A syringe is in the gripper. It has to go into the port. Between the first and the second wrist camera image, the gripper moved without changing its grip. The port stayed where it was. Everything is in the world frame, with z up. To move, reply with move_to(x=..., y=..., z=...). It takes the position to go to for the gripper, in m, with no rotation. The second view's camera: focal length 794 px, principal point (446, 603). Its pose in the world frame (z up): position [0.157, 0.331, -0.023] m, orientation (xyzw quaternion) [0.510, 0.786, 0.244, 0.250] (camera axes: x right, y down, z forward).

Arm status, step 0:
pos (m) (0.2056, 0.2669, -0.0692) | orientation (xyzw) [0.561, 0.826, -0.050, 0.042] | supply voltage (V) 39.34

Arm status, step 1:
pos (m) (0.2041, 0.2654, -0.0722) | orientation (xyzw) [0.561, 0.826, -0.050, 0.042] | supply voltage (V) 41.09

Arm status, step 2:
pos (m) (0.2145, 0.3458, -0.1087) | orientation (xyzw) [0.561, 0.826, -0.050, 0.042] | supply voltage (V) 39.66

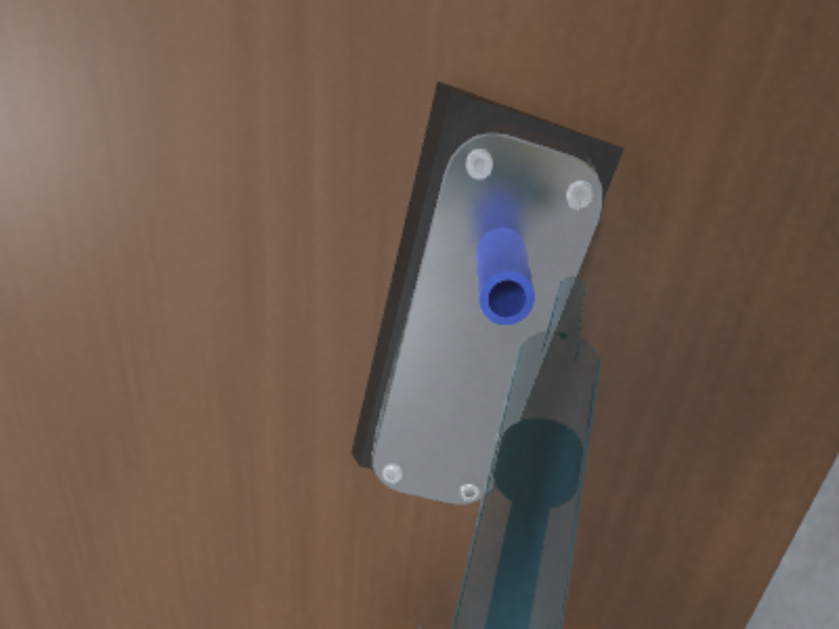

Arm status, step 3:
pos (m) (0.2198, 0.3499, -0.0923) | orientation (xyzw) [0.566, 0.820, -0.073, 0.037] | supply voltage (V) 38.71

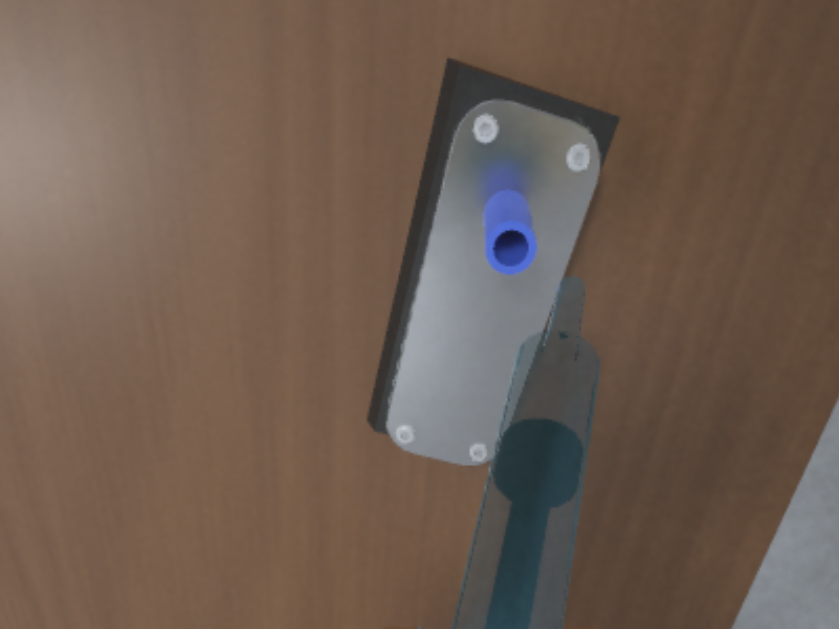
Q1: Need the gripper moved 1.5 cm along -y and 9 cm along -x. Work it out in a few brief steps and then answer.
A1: Now at (0.2198, 0.3499, -0.0923)
Move by (-0.0900, -0.0150, 0.0000)
x: 0.2198 - 0.0900 = 0.1298
y: 0.3499 - 0.0150 = 0.3349
z: -0.0923 + 0.0000 = -0.0923
=> move_to(x=0.1298, y=0.3349, z=-0.0923)
